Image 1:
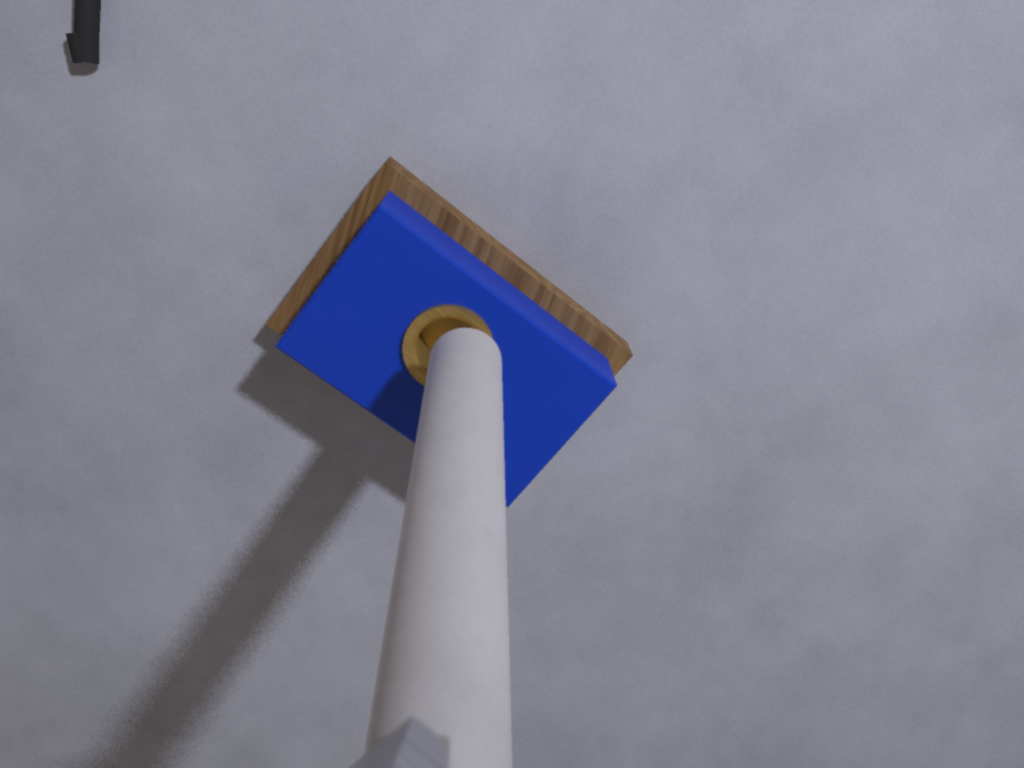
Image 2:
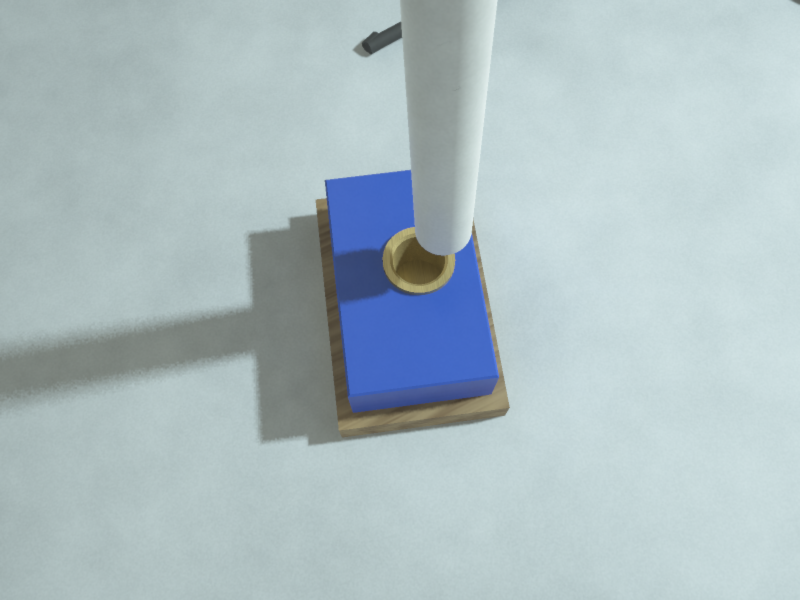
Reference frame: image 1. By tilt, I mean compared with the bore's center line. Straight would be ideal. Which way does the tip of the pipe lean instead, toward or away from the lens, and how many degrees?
Toward the lens, 3°
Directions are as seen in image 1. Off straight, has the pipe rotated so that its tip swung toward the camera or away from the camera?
Toward the camera
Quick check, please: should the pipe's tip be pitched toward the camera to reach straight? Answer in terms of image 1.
No
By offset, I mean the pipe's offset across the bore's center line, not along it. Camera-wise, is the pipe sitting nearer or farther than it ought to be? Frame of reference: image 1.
nearer
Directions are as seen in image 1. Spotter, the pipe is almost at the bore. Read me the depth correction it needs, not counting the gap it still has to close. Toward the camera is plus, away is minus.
-4.7 mm
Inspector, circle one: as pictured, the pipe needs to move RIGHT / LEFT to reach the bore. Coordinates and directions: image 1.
Left
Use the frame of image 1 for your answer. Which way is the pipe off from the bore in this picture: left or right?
right
